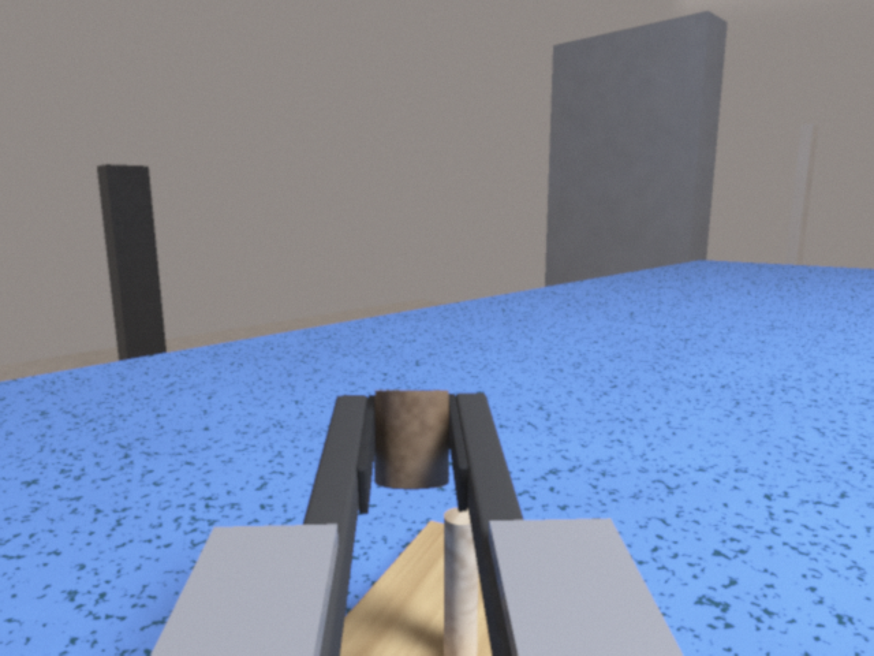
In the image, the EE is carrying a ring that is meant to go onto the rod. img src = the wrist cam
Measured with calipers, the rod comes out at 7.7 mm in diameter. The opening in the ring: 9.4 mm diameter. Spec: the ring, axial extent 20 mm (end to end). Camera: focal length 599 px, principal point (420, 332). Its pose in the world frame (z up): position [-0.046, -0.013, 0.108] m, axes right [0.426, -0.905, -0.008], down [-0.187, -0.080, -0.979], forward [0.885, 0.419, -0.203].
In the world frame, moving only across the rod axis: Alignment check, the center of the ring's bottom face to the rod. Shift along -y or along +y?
-y
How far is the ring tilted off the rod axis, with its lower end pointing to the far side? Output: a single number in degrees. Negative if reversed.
-17
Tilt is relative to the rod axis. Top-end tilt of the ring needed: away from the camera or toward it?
The top end needs tilting 17° toward the camera.
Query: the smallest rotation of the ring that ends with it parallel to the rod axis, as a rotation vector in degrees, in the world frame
[7, -15, 0]
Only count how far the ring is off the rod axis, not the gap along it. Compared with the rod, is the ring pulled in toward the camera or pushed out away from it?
Pulled in
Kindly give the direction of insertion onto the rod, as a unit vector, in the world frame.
[0.00, 0.00, -1.00]
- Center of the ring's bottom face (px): (411, 483)
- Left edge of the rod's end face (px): (443, 515)
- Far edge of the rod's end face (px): (460, 507)
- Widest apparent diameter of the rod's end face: 35 px
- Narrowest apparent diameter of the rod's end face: 17 px
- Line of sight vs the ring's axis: 81°
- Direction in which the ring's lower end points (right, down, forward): [0.00, 1.00, -0.08]
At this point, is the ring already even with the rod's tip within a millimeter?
No
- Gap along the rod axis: 9 mm
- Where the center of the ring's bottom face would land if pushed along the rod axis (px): (412, 520)
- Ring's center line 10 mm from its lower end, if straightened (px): (411, 439)
